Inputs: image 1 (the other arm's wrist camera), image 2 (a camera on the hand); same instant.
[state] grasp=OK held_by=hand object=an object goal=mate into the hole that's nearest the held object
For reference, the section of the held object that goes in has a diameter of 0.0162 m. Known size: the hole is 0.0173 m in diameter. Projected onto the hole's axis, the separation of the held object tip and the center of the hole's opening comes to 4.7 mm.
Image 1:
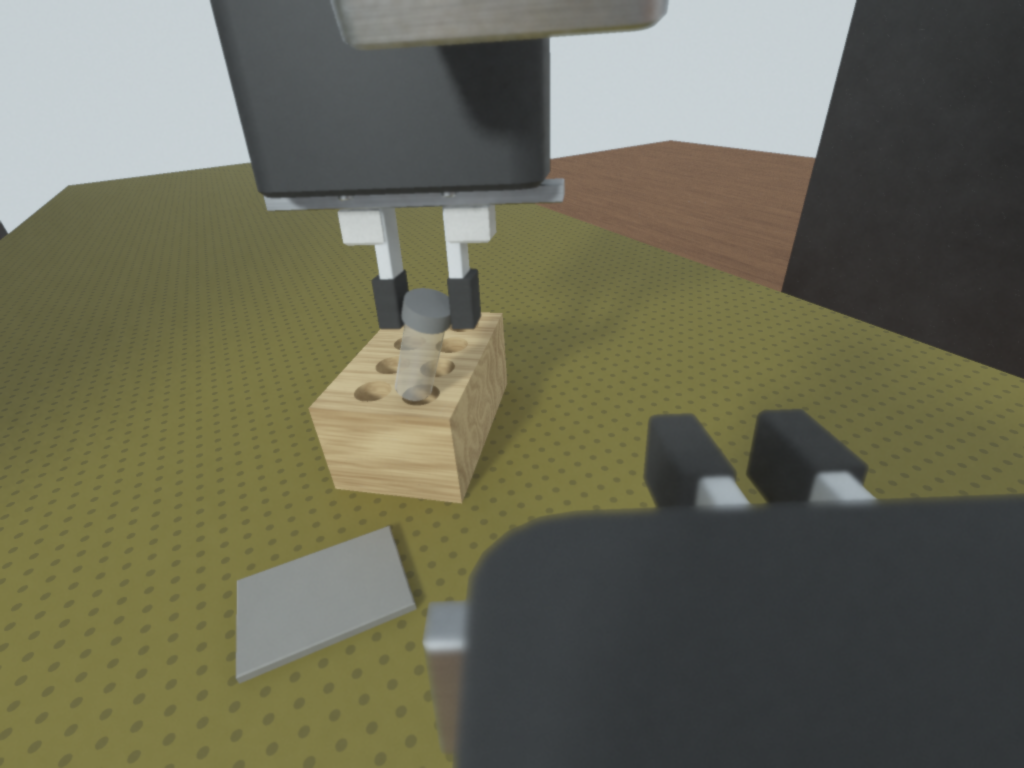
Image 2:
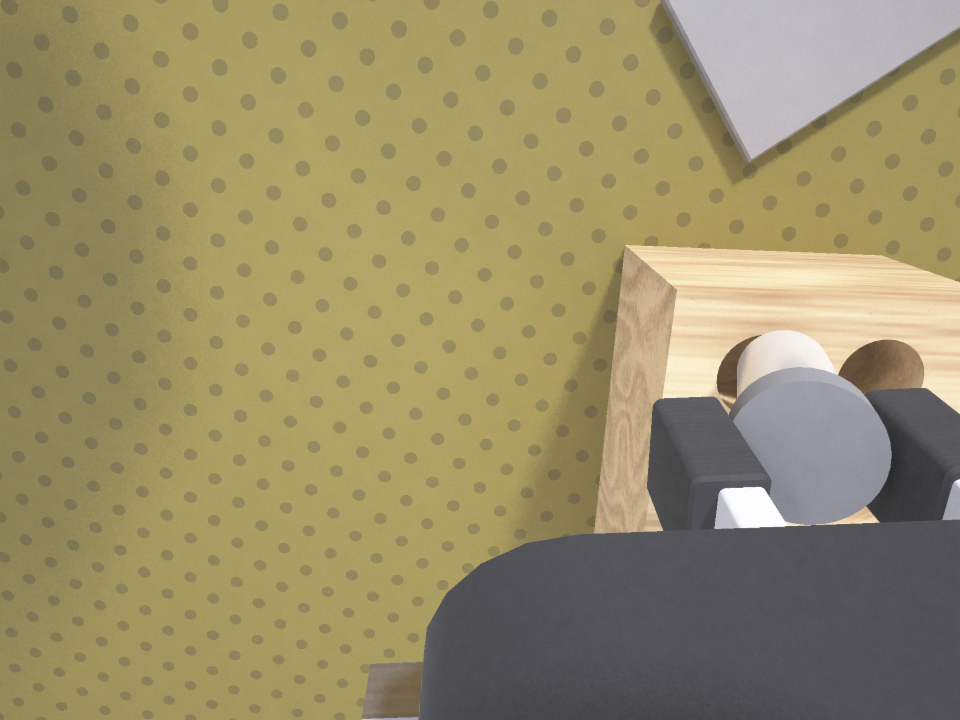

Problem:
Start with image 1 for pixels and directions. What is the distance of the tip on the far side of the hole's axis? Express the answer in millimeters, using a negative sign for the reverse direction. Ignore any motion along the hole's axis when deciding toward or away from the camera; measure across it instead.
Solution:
-2
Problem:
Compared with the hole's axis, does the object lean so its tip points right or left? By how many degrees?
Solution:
left, 15°
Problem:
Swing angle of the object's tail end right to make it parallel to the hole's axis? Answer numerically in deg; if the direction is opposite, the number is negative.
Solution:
-15
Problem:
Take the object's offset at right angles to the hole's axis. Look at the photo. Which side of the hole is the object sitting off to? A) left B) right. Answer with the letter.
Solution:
A
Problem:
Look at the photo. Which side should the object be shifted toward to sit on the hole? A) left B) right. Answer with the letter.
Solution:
B
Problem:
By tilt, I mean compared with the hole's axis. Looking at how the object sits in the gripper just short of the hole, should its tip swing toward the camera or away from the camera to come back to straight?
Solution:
Its tip should swing 13° toward the camera.
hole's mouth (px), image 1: (420, 394)
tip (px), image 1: (413, 389)
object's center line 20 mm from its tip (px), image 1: (419, 354)
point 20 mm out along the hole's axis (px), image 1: (413, 356)
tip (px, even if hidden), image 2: (782, 371)
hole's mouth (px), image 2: (760, 376)
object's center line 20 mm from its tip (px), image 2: (790, 399)
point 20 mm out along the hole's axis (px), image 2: (805, 417)
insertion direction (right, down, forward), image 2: [0.00, -0.32, 0.95]
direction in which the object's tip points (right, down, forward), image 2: [0.33, -0.21, 0.92]
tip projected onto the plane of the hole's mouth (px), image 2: (772, 363)
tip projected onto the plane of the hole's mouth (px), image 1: (414, 397)
